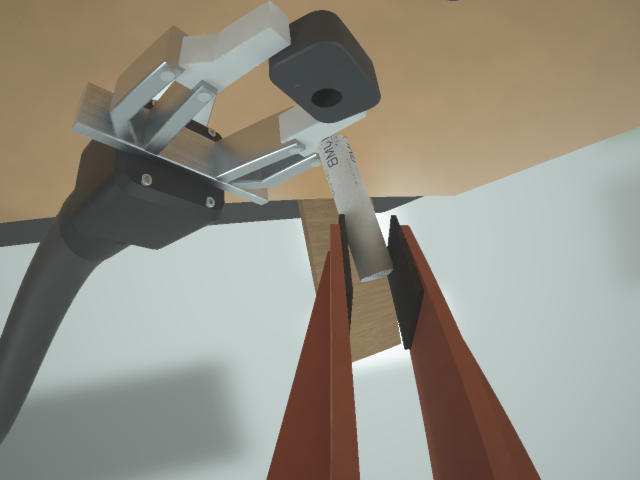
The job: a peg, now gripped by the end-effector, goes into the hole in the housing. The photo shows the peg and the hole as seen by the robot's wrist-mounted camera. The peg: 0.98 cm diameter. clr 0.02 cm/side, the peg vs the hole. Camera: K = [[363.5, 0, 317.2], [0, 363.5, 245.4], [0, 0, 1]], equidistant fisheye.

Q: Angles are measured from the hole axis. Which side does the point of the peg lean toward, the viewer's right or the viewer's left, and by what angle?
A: The viewer's left, 10.7°
